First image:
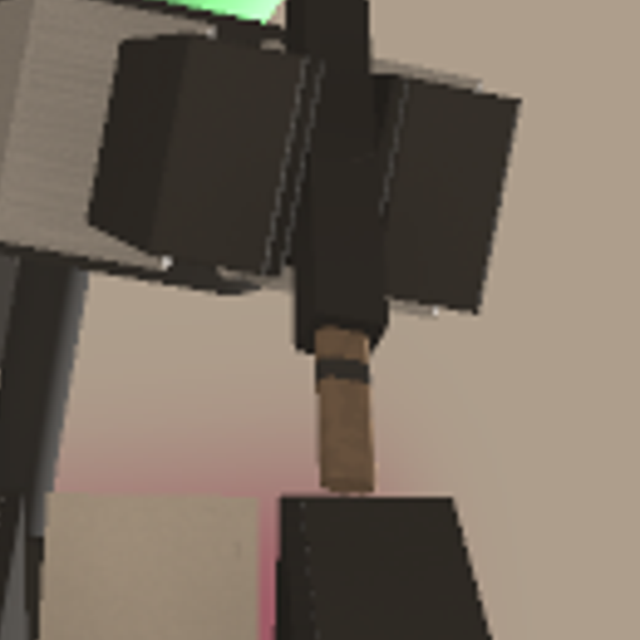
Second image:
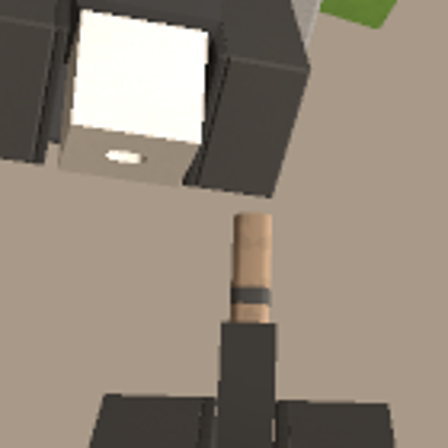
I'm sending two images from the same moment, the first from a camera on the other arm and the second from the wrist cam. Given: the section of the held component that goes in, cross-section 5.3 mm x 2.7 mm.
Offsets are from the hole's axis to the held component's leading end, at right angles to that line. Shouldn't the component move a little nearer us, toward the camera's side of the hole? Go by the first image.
Yes
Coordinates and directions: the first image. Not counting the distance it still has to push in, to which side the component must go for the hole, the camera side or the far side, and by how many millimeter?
To the camera side, 4.2 mm.
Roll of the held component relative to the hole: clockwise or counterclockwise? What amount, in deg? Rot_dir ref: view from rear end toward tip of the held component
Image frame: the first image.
Can't tell exactly from this view: probably between 5.0° counterclockwise and 42.0° counterclockwise. I'd look again from closer, or from another side.
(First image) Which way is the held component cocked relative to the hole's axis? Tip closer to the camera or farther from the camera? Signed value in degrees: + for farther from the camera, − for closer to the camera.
-0.5
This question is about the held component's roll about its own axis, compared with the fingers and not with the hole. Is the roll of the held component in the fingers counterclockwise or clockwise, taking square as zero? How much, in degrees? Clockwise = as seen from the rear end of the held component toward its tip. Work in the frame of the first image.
Hard to tell from this view: probably between 31.0° clockwise and 6.0° counterclockwise. A closer look or another angle would help.
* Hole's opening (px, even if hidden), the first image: (152, 540)
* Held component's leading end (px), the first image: (348, 486)
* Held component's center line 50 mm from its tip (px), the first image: (329, 83)
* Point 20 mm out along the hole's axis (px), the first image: (157, 350)
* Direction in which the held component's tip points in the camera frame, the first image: [-0.01, 0.77, -0.64]
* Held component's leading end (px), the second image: (253, 216)
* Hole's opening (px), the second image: (127, 157)
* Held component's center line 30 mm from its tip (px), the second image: (245, 429)
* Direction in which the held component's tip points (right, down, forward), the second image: [0.02, -0.92, 0.38]
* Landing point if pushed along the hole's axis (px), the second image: (255, 165)
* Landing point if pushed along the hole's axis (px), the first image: (351, 563)
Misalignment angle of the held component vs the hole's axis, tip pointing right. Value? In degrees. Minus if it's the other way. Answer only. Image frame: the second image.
-0.1
